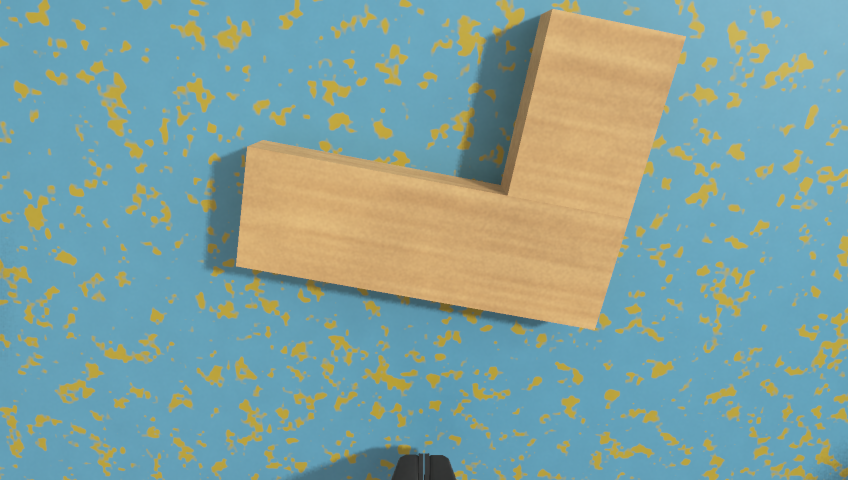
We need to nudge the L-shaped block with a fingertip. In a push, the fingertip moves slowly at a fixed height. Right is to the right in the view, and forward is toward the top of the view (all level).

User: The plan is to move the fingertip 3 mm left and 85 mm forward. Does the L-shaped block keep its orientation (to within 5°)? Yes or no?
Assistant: No

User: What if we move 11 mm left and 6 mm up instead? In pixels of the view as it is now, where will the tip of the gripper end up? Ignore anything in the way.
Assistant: [380, 478]

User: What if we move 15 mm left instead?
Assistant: [365, 463]
